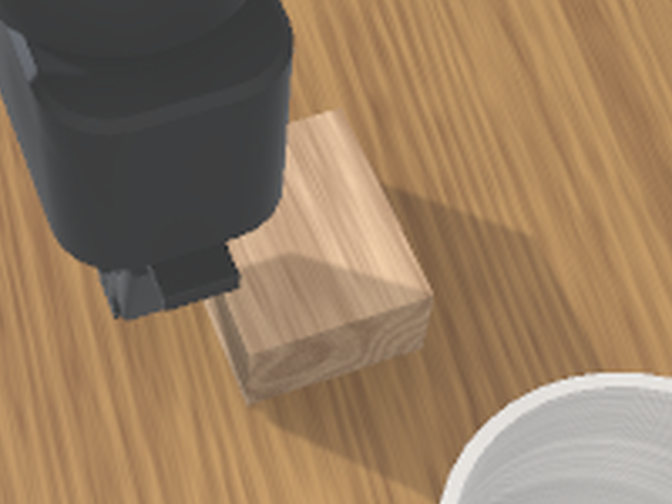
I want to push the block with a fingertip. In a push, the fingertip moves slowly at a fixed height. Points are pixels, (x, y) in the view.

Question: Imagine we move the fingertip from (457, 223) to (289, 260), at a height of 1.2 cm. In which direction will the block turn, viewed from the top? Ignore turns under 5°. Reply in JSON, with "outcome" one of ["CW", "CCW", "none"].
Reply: {"outcome": "none"}
